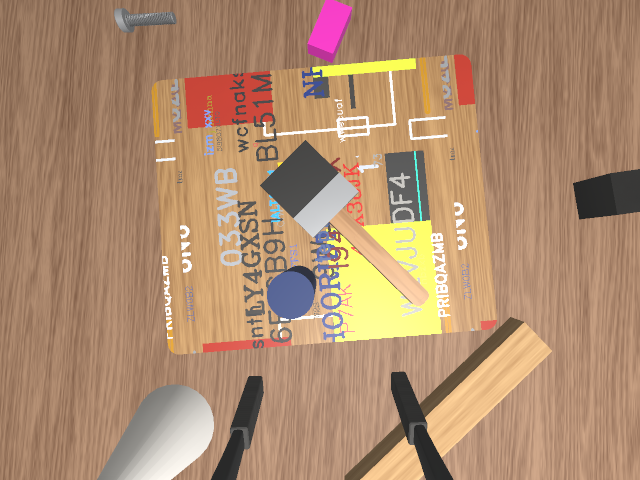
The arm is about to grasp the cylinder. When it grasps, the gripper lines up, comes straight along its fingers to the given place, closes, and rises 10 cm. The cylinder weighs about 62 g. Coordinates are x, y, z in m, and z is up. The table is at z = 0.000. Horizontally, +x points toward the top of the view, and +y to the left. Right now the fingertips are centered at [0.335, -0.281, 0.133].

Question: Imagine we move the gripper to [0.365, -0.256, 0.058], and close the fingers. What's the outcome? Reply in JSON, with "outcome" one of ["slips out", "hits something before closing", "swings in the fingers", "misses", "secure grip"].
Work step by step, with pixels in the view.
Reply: Open fingertips: [250, 300] and [335, 297]
Their height above the table: 0.058 m
Way in: clear.
The fingers overlap it by 0.019 m from their tips.
Width at the pads: 0.033 m
Once gripped, the pads press on it about 5° from head-on.
Weight: about 62 g
Center of mass: [295, 288]
The pads can hold that.
Answer: {"outcome": "secure grip"}

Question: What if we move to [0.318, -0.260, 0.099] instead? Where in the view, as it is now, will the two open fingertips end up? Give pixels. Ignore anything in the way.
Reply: [240, 386] and [345, 383]

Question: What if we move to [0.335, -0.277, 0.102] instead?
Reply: [266, 361] and [372, 358]

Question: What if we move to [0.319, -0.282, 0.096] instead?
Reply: [276, 382] and [378, 379]

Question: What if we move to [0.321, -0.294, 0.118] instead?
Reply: [291, 397] and [407, 394]
